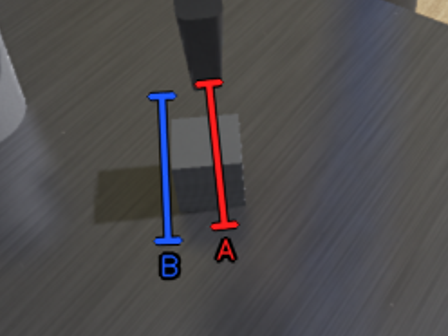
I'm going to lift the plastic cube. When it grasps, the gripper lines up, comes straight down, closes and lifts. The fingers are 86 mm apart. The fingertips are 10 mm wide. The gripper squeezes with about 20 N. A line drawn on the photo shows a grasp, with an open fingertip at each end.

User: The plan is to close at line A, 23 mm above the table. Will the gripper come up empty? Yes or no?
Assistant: No
